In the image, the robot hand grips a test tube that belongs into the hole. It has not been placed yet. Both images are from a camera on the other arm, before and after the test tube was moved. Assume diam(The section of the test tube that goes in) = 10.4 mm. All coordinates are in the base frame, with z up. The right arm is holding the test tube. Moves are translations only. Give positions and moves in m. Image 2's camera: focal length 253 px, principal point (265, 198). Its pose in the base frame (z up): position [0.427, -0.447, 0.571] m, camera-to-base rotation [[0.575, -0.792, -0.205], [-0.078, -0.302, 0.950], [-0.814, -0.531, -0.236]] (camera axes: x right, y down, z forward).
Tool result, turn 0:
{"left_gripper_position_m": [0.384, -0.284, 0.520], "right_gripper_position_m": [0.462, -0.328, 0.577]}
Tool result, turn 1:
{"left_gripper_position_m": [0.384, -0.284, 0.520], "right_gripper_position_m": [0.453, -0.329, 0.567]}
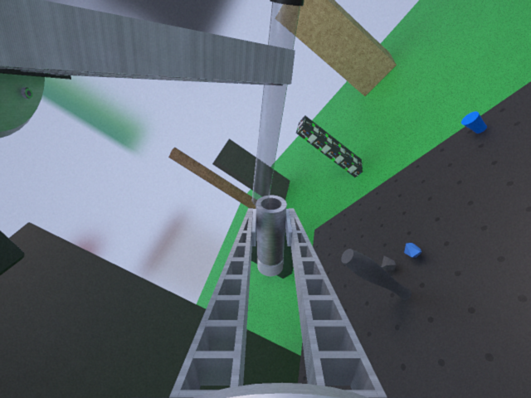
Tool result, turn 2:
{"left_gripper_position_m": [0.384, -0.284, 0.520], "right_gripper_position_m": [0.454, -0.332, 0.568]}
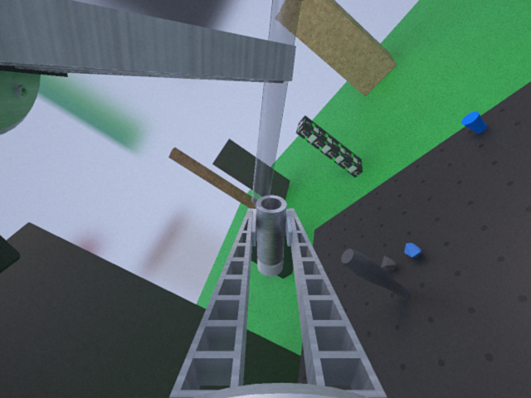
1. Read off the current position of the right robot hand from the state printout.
[0.454, -0.332, 0.568]

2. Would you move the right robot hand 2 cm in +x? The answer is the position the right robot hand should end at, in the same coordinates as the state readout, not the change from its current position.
[0.474, -0.332, 0.568]
